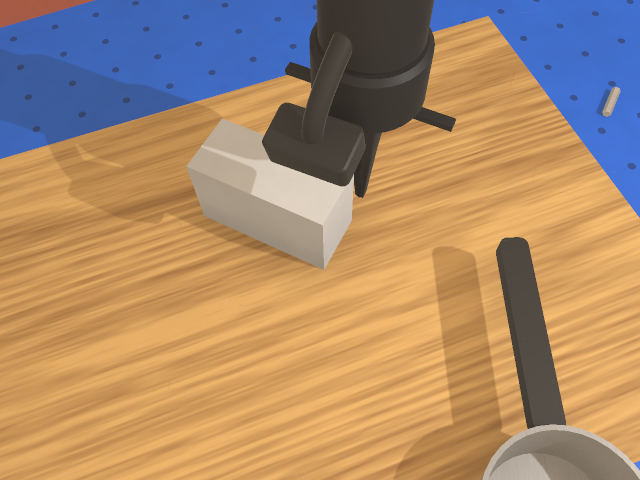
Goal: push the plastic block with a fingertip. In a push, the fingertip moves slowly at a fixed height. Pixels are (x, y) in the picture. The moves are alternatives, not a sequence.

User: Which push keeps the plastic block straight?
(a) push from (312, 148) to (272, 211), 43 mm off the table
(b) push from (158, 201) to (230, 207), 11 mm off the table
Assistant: (b)

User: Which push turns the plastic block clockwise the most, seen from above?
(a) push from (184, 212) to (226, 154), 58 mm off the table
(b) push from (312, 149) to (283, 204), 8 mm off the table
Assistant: (a)

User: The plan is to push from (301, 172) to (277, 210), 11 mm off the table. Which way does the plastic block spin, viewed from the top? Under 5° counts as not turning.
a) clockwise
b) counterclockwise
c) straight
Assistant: c

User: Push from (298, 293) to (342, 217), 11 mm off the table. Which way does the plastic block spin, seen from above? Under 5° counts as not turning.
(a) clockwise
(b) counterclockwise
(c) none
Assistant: b

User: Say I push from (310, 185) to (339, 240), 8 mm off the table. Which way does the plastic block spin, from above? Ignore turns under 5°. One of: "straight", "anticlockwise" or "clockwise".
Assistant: clockwise

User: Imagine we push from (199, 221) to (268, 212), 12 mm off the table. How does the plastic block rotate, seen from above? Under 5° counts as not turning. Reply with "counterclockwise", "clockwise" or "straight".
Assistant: clockwise

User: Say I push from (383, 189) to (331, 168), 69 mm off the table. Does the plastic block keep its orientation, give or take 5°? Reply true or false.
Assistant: false

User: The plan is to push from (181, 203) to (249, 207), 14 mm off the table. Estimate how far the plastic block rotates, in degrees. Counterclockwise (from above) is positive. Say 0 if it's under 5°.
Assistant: 0

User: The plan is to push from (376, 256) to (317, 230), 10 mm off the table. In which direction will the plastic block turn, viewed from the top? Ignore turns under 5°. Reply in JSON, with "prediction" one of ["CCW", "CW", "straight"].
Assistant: {"prediction": "straight"}

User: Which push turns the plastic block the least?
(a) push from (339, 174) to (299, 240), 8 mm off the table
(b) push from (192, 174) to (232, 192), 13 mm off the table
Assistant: (b)
